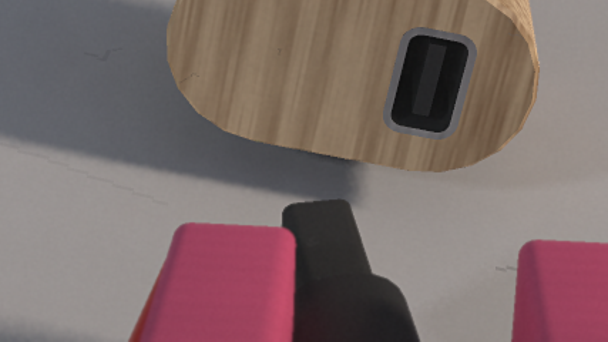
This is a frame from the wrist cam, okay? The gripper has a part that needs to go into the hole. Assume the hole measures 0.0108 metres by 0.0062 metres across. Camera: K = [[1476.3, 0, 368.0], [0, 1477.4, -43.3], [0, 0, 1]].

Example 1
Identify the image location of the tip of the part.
[314, 250]
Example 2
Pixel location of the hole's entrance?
[429, 84]
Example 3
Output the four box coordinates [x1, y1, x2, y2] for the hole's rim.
[391, 35, 467, 131]
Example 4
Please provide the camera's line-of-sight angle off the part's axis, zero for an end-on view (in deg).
39.1
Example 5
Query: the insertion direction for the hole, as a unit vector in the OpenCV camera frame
[0.03, -0.42, 0.91]
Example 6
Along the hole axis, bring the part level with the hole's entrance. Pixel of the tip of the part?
[332, 80]
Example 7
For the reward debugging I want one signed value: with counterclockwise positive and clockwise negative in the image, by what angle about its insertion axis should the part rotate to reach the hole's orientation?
-9.5°
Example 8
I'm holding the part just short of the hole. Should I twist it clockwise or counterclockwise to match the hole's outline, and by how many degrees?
Clockwise, 9.5 degrees.
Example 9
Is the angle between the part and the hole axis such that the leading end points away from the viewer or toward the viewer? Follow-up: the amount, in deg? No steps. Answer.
1.9 degrees toward
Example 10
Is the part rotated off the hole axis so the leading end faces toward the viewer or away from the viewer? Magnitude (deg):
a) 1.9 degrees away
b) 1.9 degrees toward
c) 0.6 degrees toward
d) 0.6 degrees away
b
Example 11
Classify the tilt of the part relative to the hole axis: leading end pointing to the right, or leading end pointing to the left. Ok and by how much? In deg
13.4 degrees left
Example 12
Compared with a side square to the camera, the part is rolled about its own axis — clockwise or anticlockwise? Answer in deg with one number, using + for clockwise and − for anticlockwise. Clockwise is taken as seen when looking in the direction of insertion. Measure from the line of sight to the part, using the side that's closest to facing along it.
13.9
